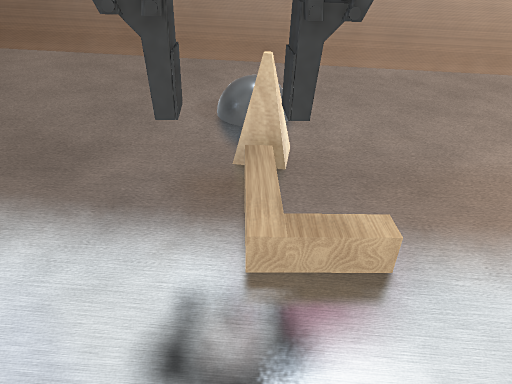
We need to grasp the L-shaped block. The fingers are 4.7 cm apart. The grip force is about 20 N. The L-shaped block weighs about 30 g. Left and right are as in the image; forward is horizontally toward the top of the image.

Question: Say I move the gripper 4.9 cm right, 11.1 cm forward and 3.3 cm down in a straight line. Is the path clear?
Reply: No
